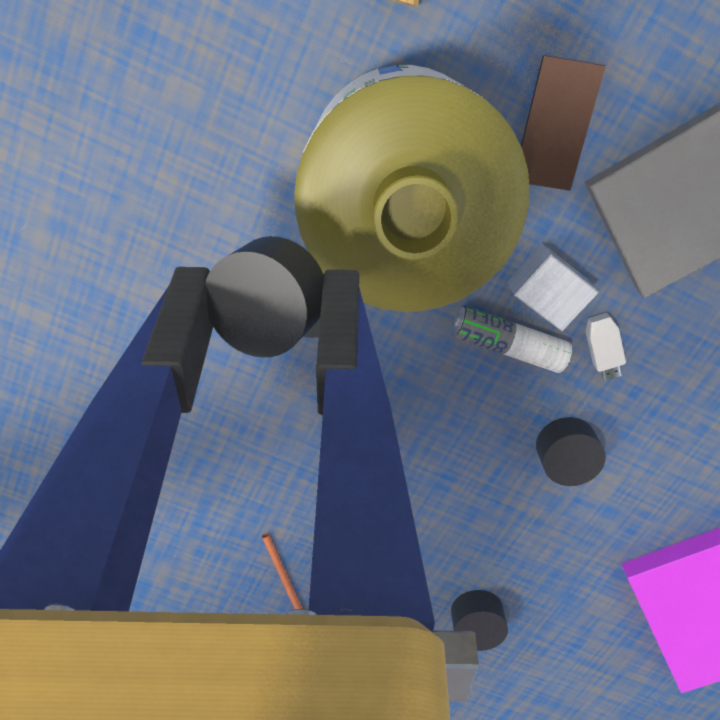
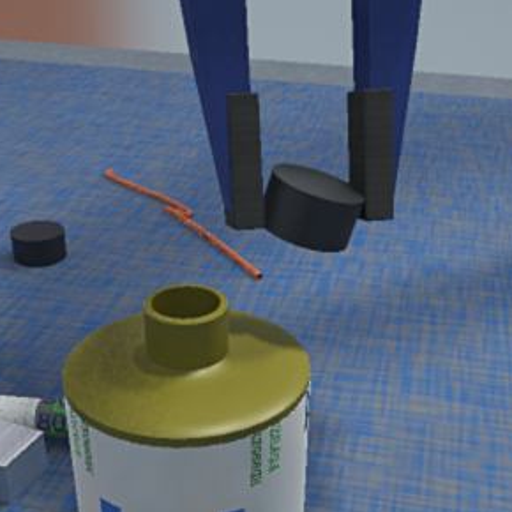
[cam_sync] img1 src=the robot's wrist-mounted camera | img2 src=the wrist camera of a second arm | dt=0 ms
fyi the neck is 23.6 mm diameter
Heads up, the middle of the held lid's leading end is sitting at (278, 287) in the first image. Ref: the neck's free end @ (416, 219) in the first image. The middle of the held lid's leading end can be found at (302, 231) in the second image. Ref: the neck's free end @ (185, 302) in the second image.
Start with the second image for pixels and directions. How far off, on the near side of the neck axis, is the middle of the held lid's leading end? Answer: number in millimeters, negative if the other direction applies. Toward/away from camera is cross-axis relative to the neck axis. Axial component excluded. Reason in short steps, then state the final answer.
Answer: The second image: leading end at (302, 231), neck at (185, 302)
The first image: leading end at (278, 287), neck at (416, 219)
Let g be the gap along the axis, d the offset away from the second image's camera, and s the offset to the right in the second image
s ≈ 33.3 mm
In the second image it looks 19.9 mm out along the axis: 0.88 g + 0.47 d - 0.04 s = 19.9
In the first image it looks 7.2 mm out along the axis: 0.25 g + 0.85 d - 0.46 s = 7.2
Solving: g = 11.8 mm, d = 23.0 mm
So: -23.0

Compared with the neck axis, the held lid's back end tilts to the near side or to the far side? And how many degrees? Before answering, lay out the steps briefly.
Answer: Leading end at (302, 231)
10 mm back along its center line: (313, 200)
If it were straight, that would be at (303, 199)
The difference has a component of 0.6 px to the far side
At about 1.28 px/mm, that's 0.6 / 1.28 = 0.5 mm
Its back end leans asin(0.5 / 10) = 3° that way, so its leading end points to the near side
So: 3 degrees to the far side

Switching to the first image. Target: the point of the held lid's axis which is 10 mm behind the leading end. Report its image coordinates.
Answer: (263, 299)

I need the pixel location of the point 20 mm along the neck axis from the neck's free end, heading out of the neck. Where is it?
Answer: (421, 239)

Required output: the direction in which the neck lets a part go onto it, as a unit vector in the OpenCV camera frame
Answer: [0.01, -0.43, 0.90]

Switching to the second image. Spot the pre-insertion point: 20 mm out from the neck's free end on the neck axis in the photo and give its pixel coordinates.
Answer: (183, 235)

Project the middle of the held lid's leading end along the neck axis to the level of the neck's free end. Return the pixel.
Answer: (300, 266)

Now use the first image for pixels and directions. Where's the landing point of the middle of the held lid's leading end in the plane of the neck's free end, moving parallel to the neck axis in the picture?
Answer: (283, 273)

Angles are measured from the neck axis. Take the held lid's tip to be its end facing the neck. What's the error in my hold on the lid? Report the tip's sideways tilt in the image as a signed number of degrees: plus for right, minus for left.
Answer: 16°
